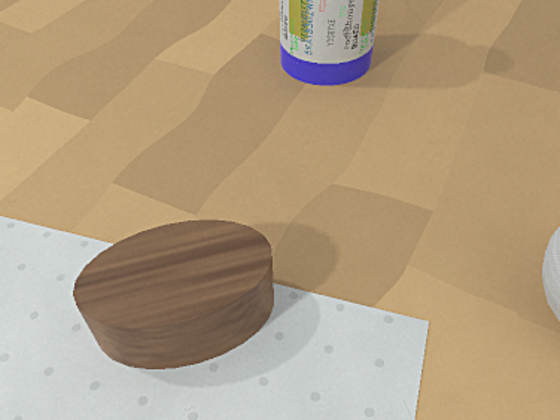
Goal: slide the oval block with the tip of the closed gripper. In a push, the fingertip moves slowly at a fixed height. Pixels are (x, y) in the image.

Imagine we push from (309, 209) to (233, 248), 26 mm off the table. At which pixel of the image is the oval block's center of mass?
(181, 293)

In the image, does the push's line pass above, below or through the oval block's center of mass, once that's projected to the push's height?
Through it

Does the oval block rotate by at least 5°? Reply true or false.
false
